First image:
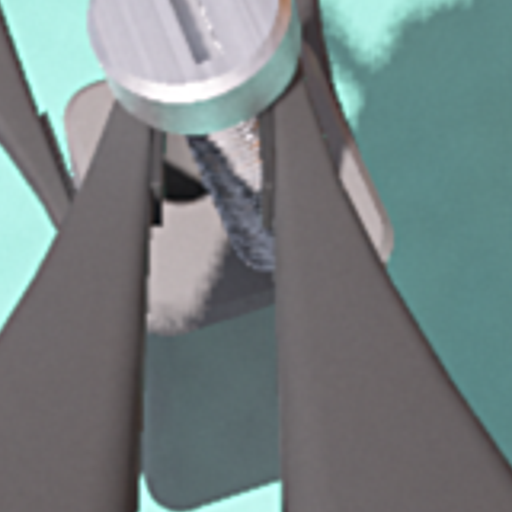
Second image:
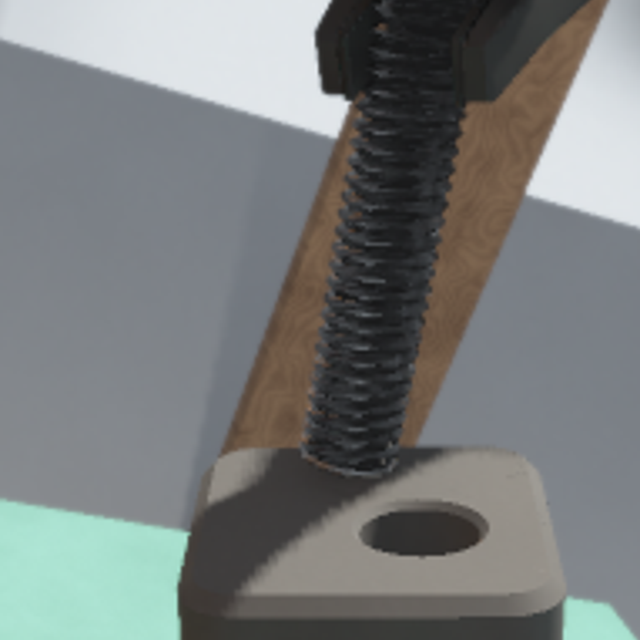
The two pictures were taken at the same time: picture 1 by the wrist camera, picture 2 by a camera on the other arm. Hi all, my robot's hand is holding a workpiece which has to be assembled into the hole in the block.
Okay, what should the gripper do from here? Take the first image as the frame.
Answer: Tilt the workpiece's tail end 10° to the right, pivoting on its leading end. Shift the workpiece 11 mm to the left and 10 mm away from the viewer. Then guide it straight in.
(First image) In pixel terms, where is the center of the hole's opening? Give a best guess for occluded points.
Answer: (180, 159)
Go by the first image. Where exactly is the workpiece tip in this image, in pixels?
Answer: (271, 233)
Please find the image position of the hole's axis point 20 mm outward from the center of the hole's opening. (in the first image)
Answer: (178, 79)
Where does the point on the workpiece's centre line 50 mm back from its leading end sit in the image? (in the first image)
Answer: (194, 27)
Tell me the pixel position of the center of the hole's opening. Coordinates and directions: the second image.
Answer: (420, 527)
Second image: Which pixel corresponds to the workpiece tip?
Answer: (347, 458)
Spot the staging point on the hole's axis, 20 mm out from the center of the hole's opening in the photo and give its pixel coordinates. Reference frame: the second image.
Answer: (422, 312)
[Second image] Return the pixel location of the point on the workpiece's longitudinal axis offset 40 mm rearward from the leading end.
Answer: (425, 33)
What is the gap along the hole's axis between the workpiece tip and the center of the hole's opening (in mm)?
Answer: 1 mm
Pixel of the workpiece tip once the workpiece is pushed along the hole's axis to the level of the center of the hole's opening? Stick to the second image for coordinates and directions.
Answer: (347, 470)
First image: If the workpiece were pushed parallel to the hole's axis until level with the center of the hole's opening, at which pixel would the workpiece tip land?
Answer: (271, 238)
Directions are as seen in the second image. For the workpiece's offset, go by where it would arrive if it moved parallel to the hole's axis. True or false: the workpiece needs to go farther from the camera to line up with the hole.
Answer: False
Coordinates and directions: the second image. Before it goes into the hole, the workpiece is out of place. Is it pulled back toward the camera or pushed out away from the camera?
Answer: Pushed out
